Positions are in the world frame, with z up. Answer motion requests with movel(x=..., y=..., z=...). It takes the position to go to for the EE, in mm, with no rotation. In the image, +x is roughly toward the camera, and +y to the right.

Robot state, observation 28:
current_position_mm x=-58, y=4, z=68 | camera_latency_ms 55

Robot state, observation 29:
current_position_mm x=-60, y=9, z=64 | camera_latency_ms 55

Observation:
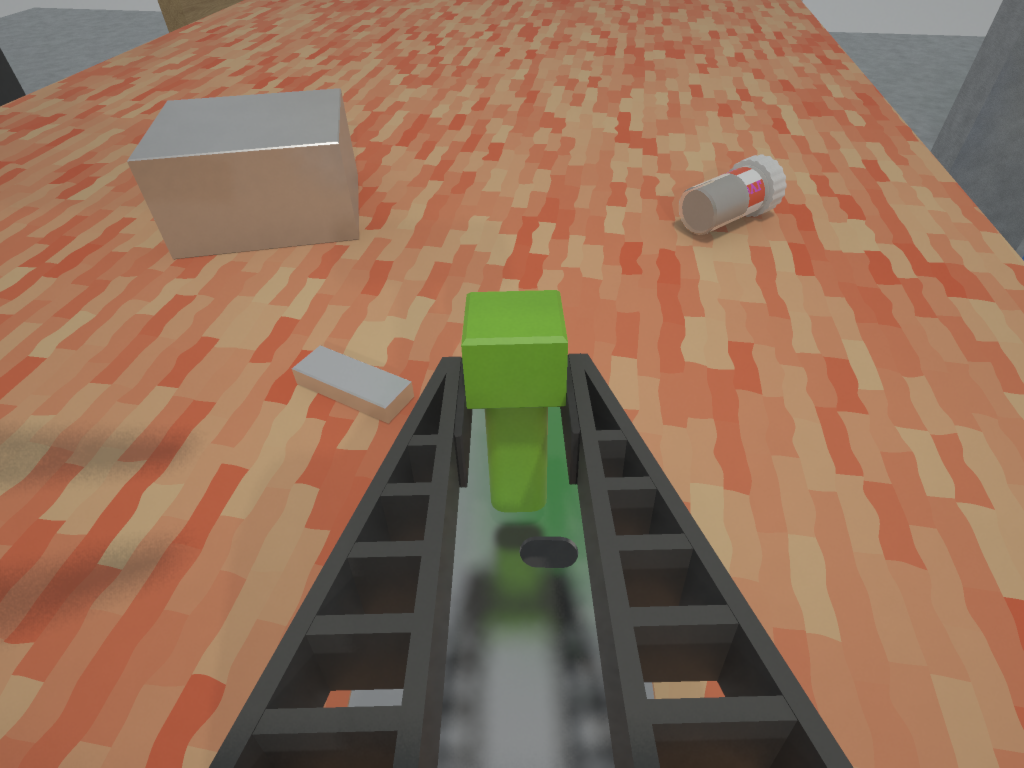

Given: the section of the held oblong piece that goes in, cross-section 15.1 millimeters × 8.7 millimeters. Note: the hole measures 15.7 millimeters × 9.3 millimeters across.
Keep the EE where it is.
movel(x=-60, y=9, z=64)
